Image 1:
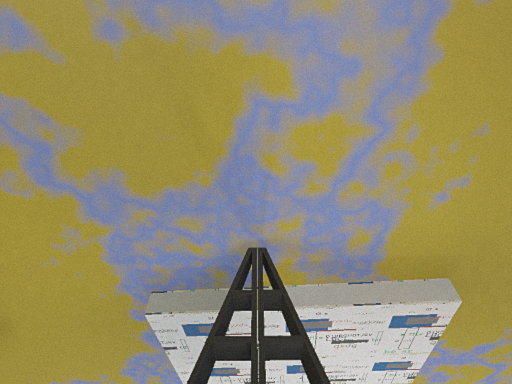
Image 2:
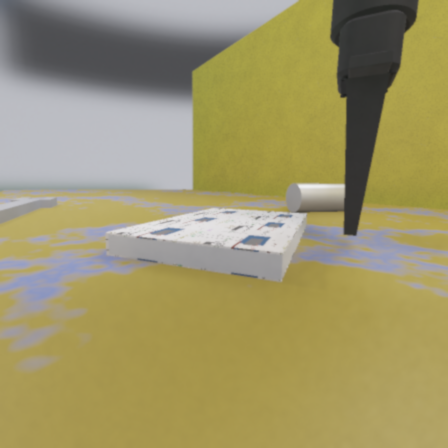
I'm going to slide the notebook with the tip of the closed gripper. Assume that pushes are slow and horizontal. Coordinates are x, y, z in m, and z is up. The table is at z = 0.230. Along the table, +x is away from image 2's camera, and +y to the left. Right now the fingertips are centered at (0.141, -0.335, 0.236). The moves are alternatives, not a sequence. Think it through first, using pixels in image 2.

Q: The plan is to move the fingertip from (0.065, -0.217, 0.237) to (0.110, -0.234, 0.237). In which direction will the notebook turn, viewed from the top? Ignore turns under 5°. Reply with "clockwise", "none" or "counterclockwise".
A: Center of mass: (232, 229)
Path: (157, 264) to (206, 240)
The line of the push goes through the center of mass.
That leaves almost no lever to turn it.
Answer: none

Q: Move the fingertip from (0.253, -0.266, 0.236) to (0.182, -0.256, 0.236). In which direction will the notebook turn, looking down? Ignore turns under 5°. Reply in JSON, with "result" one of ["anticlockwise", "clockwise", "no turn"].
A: Center of mass: (232, 229)
Path: (242, 213) to (236, 223)
The line of the push goes through the center of mass.
That leaves almost no lever to turn it.
Answer: {"result": "no turn"}
